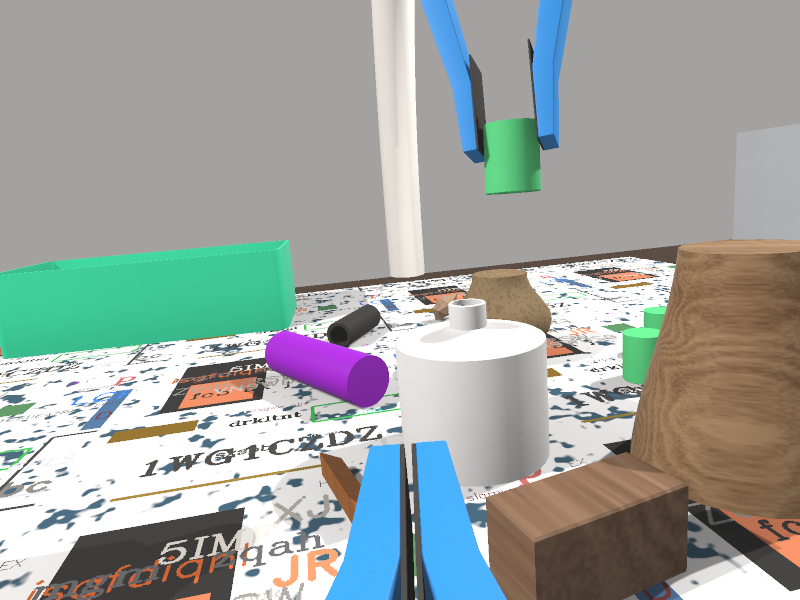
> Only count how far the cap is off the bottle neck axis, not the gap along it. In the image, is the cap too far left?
No

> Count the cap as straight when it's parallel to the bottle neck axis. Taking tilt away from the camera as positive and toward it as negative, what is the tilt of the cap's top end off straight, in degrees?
+2°

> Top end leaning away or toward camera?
away

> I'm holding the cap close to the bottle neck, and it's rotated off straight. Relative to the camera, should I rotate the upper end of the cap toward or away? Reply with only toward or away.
toward
